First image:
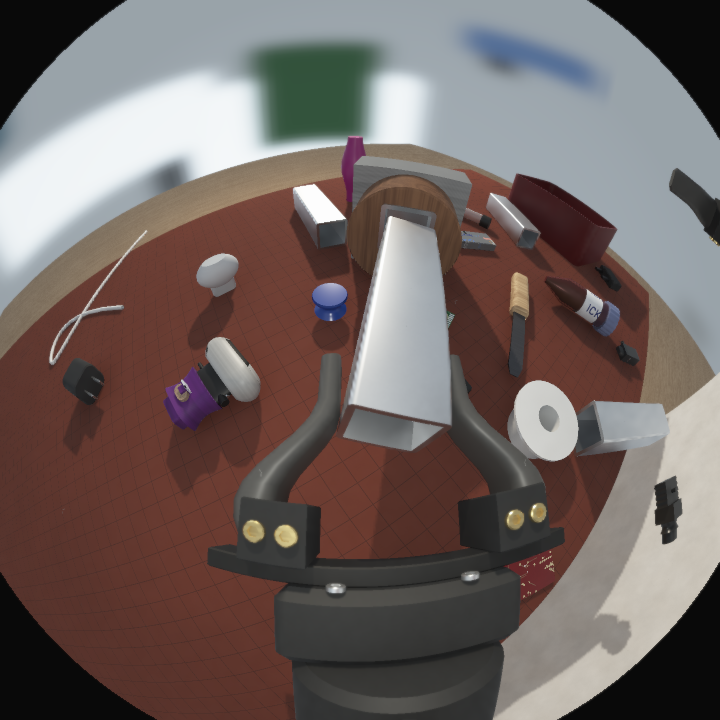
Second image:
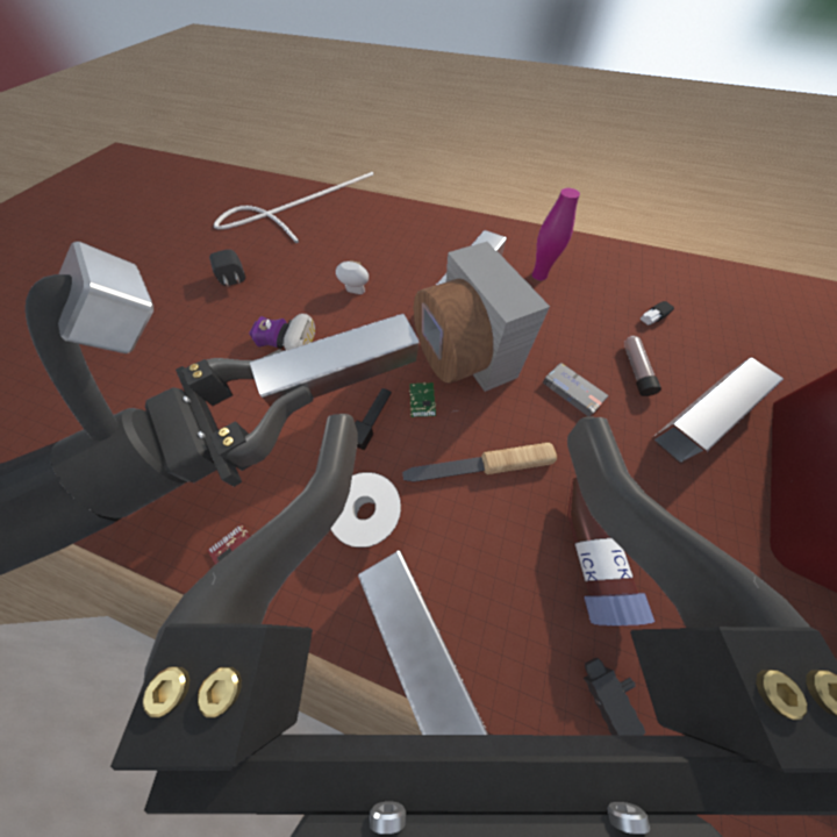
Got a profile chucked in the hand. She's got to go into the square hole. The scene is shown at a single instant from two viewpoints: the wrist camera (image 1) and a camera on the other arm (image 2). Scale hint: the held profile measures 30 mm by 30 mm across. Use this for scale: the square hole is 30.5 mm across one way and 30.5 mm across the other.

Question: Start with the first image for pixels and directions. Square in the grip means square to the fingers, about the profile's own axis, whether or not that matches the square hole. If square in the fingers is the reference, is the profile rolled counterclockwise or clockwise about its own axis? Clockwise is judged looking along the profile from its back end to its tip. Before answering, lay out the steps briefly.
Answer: Across its tip, its midline runs from (382, 236) to (428, 250)
Square in the fingers, that would run from (381, 240) to (429, 246)
So it's rolled about 10° clockwise
So: clockwise
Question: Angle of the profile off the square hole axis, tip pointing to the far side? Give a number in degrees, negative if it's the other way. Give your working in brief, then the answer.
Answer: Tip at (405, 243)
50 mm back along its center line: (402, 291)
If it were straight, that would be at (400, 294)
The difference has a component of 2.9 px to the near side
At about 1.6 px/mm, that's 2.9 / 1.6 = 1.8 mm
Its back end leans asin(1.8 / 50) = 2° that way, so its tip points to the far side
So: 2
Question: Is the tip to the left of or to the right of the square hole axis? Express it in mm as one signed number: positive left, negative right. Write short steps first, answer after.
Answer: Tip at (405, 243), square hole at (405, 231)
Gap along the axis ≈ 20.6 mm
Pushed straight in, it lands at (407, 228)
Its miss has a component of 1.3 px right
Scale that way ≈ 1.46 px/mm
Offset = 1.3 / 1.46 = 0.9 mm
So: -0.9
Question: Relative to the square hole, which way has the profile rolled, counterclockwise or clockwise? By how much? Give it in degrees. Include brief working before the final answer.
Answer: Across its tip, its midline runs from (382, 236) to (428, 250)
Matched to the square hole, that would run from (381, 239) to (429, 247)
So it's rolled about 8° clockwise
So: 8° clockwise
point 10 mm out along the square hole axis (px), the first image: (404, 238)
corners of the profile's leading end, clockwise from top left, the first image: (388, 215), (436, 230), (420, 268), (376, 256)
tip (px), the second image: (409, 338)
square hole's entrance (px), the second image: (431, 332)
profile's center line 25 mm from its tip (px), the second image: (381, 347)
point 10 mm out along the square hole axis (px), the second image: (420, 335)
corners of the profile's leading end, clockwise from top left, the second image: (402, 312), (419, 341), (416, 362), (401, 335)
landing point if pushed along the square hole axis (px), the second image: (431, 330)
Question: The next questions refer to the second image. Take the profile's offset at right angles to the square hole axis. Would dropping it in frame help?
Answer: Yes
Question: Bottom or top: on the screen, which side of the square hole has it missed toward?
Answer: top
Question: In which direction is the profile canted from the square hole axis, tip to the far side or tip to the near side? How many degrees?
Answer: 2° to the far side
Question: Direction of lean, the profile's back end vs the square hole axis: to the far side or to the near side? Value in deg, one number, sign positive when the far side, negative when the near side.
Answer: -2
